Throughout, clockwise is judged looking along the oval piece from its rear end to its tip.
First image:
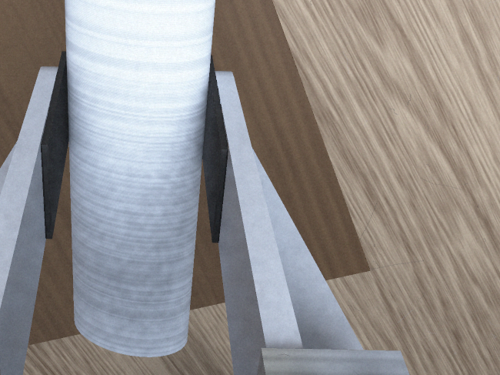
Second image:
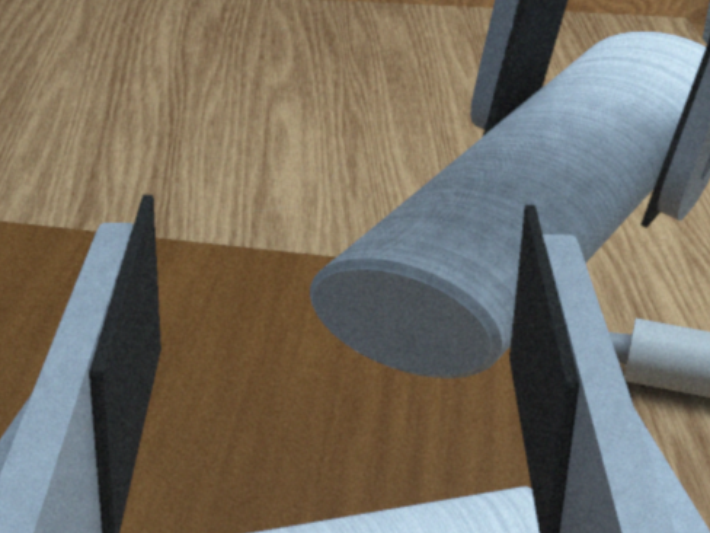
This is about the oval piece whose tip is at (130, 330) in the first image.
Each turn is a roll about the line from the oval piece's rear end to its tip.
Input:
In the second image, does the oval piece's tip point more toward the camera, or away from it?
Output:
toward
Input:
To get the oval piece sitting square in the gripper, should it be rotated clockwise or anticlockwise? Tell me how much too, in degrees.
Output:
anticlockwise, 16°
